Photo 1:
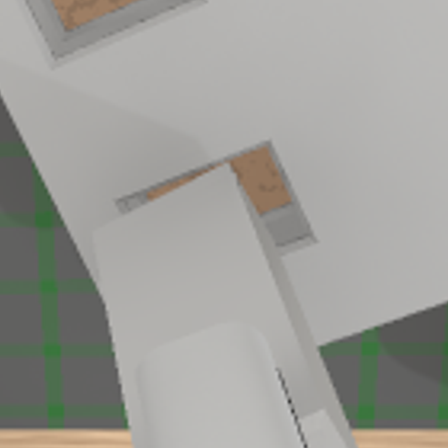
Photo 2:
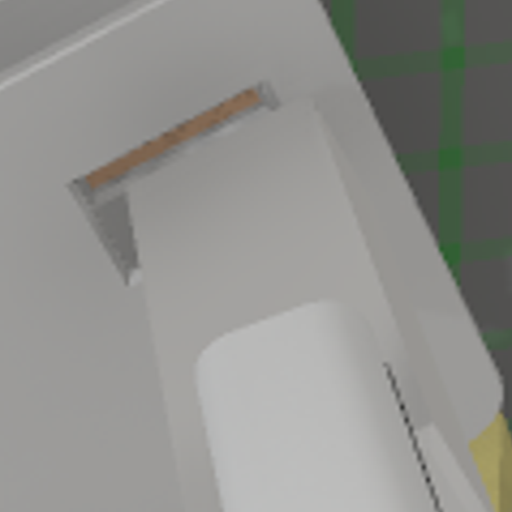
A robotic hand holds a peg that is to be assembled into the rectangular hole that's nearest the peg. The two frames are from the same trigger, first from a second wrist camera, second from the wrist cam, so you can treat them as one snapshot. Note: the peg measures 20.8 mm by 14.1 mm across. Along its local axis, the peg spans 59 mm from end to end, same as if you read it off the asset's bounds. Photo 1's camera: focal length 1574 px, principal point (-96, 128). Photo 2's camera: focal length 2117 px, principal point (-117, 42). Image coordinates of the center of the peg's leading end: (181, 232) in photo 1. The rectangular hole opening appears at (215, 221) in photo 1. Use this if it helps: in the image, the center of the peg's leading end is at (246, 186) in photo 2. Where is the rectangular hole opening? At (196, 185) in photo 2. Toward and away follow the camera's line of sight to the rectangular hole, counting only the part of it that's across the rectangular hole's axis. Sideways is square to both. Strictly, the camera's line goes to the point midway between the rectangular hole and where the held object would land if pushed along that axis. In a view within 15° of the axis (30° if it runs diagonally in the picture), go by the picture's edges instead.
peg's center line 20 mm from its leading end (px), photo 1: (204, 308)
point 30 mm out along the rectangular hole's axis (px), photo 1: (209, 313)
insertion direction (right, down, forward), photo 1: [0.21, -0.32, 0.93]
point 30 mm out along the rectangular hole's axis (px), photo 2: (295, 371)
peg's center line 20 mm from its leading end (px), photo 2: (276, 289)
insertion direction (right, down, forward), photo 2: [-0.18, -0.51, 0.84]
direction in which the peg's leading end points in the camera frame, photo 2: [0.01, -0.43, 0.90]
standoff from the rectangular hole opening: 0.0024 m
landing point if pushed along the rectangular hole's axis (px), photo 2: (238, 173)
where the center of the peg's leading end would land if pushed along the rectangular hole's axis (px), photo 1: (182, 225)
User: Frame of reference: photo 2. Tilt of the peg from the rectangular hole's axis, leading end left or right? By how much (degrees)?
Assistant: right, 6.8 degrees
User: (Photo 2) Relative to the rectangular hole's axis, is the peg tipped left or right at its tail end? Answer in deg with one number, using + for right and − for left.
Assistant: -6.8
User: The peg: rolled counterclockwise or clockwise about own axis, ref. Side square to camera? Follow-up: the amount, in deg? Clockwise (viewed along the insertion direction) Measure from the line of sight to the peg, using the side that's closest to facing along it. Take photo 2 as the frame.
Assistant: counterclockwise, 13.2 degrees
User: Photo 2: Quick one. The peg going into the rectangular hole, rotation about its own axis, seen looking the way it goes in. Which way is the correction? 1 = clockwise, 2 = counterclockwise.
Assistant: 1
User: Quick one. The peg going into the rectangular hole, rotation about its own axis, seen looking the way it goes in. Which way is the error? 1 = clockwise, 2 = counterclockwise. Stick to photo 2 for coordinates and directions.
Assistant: 2
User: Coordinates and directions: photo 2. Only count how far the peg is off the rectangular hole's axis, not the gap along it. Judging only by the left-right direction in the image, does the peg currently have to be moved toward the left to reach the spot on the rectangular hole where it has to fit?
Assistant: Yes
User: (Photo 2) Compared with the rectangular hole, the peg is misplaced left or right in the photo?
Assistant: Right
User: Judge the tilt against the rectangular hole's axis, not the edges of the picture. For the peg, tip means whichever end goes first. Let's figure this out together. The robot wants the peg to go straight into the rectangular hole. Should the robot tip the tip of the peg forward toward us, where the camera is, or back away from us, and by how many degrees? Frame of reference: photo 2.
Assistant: Forward toward us, 10.8 degrees.
